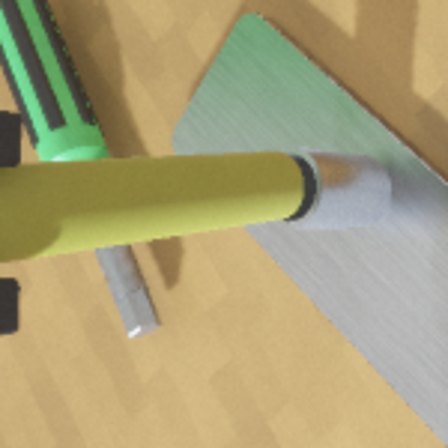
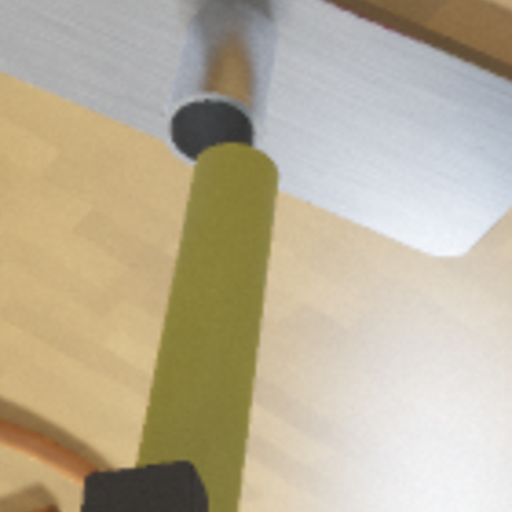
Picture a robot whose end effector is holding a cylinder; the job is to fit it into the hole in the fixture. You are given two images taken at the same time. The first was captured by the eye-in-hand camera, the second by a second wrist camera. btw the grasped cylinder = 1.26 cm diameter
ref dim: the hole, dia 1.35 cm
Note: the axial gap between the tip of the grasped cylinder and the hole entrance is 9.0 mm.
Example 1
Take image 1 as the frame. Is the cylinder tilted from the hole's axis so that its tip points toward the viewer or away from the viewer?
toward

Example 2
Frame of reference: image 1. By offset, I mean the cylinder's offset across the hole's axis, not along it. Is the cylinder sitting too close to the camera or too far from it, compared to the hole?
Too close
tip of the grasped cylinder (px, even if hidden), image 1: (280, 184)
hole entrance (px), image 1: (288, 187)
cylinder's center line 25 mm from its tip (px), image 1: (175, 195)
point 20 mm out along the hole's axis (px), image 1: (216, 183)
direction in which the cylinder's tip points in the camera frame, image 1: [0.49, -0.08, 0.87]
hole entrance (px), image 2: (211, 133)
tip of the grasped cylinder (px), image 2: (237, 167)
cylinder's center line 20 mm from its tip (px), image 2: (219, 276)
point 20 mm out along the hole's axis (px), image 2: (193, 223)
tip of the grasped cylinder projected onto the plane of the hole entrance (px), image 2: (243, 128)
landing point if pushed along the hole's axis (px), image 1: (310, 186)
